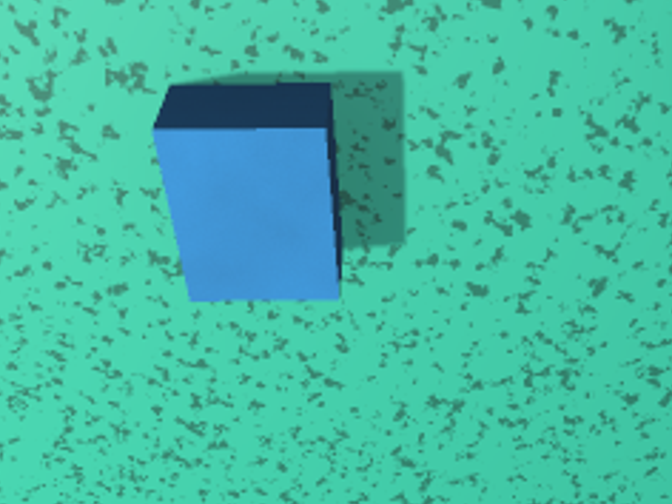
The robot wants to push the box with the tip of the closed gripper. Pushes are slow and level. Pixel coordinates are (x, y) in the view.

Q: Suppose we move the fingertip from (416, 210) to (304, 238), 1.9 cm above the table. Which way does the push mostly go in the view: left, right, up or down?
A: left

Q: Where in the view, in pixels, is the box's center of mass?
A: (257, 196)

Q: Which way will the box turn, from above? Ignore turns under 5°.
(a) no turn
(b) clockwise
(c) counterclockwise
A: b
